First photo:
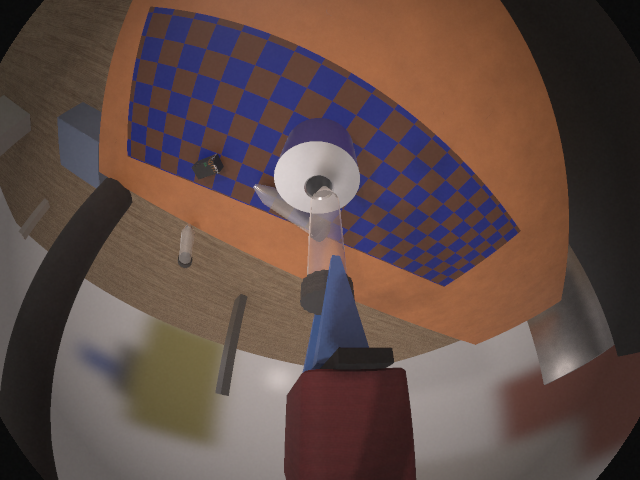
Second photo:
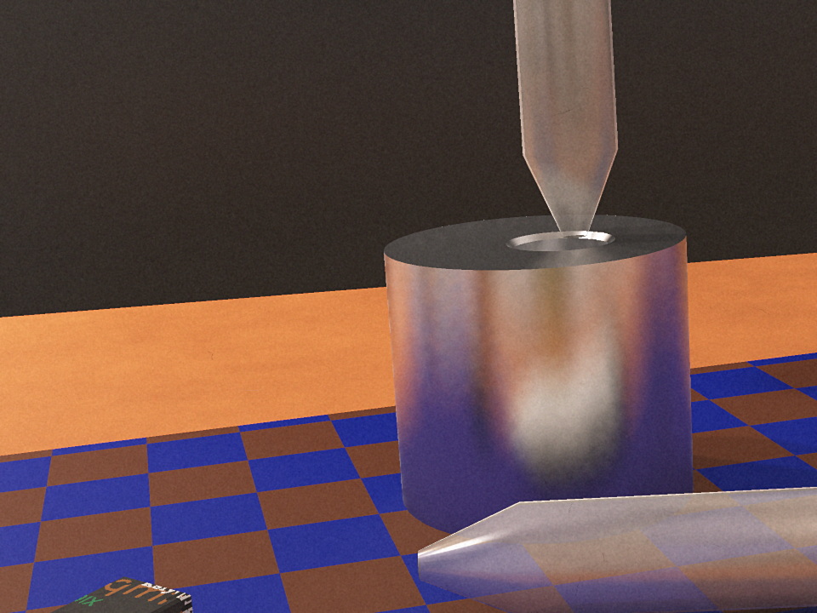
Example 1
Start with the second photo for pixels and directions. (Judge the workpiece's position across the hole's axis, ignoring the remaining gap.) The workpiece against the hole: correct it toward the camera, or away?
toward the camera

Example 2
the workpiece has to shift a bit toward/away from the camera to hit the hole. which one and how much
toward, 3.4 mm

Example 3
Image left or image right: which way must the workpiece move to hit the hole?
Image left

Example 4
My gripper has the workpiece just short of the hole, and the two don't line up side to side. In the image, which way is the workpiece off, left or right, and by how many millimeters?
Right, 4.0 mm

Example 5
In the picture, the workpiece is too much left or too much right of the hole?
Too much right

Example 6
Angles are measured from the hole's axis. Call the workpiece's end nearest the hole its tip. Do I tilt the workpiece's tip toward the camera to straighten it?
No.

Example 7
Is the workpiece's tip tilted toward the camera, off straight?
Yes.
